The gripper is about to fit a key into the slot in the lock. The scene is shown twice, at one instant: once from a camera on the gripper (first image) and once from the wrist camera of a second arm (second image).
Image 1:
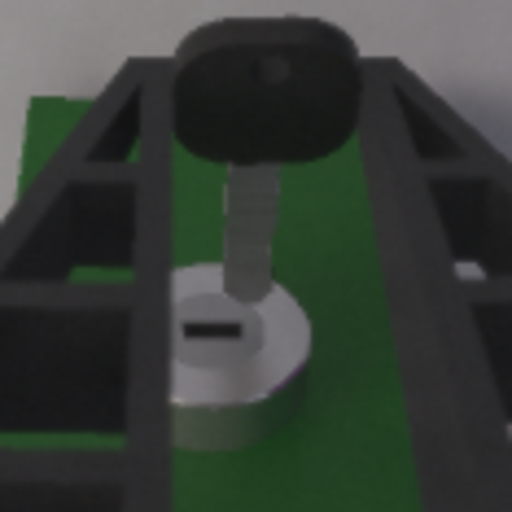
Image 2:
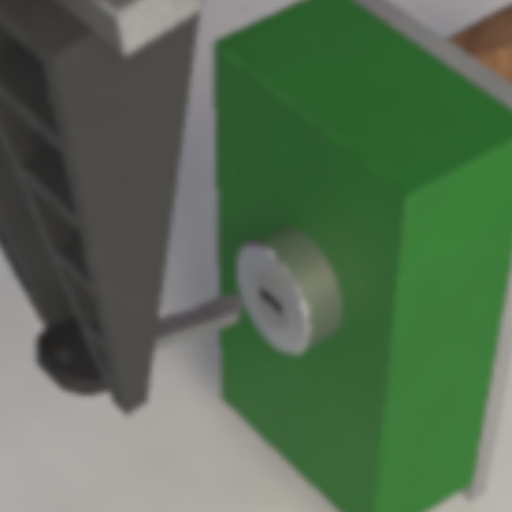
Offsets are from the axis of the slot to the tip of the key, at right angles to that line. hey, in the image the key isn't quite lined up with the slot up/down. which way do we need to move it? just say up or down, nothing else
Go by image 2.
down
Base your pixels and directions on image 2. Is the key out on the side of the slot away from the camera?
Yes
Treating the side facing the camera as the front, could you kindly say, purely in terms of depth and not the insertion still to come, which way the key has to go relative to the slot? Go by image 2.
Toward the front
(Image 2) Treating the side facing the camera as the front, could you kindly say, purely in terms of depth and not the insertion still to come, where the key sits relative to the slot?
Behind it
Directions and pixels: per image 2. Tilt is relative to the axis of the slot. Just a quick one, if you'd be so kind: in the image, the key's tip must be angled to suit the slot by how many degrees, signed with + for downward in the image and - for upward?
-8°
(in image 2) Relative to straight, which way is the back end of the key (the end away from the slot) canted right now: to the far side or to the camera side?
Camera side
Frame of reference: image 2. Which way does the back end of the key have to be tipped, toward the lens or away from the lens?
Away from the lens
